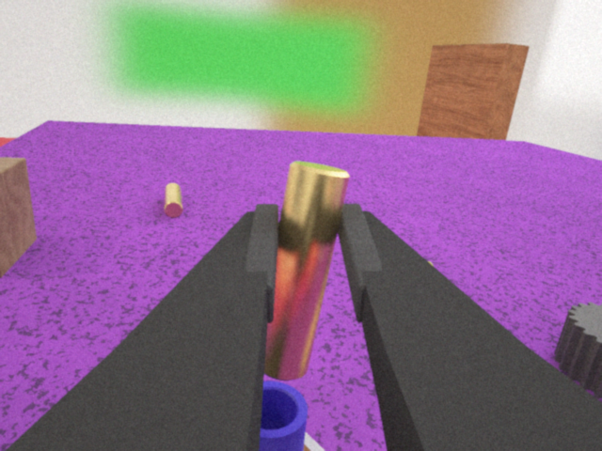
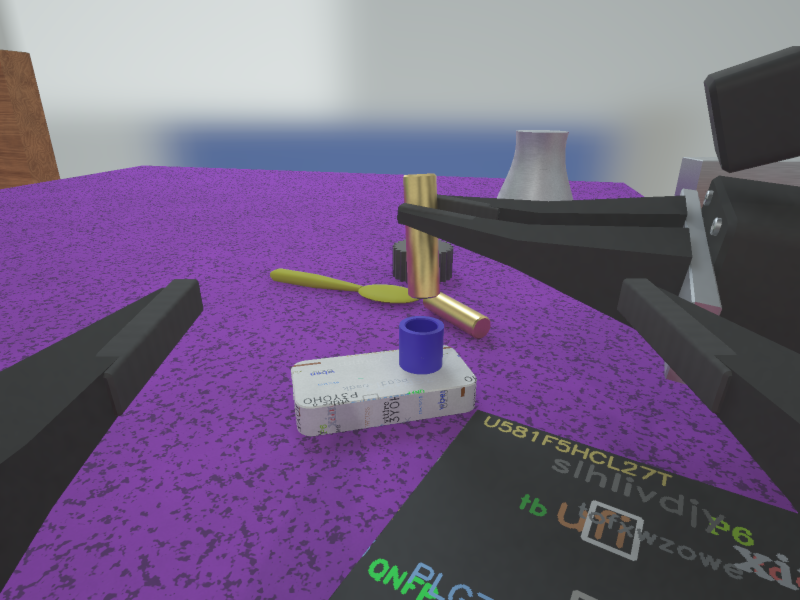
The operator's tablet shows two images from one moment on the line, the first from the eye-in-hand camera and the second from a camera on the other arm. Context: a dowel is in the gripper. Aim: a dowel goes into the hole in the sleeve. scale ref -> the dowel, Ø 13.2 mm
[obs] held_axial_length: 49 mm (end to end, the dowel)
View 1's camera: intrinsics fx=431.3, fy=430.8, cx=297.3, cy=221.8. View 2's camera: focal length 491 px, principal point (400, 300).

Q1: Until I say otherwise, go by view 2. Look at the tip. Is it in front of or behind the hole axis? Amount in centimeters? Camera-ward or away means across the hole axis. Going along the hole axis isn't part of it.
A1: behind, 0.16 cm

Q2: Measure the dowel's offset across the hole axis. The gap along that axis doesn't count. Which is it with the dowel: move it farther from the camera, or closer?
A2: Move it closer to the camera, 1.6 mm.

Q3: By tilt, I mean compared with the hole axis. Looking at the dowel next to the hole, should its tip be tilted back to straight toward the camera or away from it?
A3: Its tip should be tilted back away from the camera.

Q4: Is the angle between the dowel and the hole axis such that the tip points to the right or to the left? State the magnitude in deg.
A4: right, 4°

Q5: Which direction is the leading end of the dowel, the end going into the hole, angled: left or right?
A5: right

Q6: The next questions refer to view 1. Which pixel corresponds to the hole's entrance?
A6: (270, 406)

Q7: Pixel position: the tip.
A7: (280, 366)

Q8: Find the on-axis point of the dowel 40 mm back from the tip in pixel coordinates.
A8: (312, 206)

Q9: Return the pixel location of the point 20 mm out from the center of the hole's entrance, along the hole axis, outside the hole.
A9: (275, 339)

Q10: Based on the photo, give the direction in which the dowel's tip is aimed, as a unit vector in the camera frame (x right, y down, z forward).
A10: [-0.18, 0.96, 0.23]

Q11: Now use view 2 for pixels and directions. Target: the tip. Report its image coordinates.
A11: (424, 295)

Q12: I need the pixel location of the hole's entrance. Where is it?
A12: (421, 325)

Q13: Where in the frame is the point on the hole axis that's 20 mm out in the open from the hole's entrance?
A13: (422, 280)

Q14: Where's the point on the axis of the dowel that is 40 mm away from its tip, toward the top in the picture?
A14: (420, 197)

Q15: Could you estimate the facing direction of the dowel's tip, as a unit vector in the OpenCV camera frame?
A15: [0.05, 0.97, 0.24]

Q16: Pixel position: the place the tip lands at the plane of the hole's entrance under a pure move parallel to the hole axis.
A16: (423, 323)

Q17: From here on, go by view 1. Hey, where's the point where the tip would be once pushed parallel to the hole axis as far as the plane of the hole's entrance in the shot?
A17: (277, 407)
